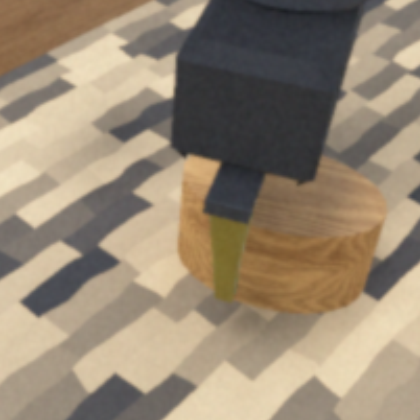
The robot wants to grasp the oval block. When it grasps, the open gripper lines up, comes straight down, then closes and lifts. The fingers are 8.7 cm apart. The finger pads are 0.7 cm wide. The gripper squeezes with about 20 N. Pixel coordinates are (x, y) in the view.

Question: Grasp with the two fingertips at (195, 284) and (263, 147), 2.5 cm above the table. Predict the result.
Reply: It's held firmly, and lifts cleanly.
